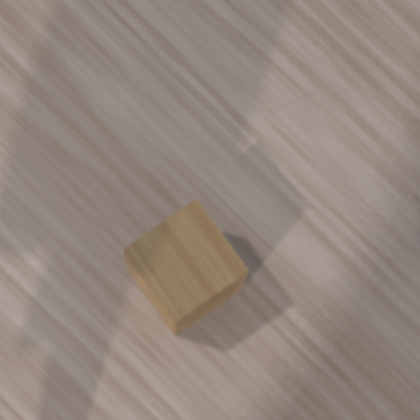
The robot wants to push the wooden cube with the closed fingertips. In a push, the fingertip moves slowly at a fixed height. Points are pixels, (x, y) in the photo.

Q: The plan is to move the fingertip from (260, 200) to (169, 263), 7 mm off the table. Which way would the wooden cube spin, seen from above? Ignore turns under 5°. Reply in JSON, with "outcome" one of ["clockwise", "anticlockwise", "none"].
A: {"outcome": "anticlockwise"}
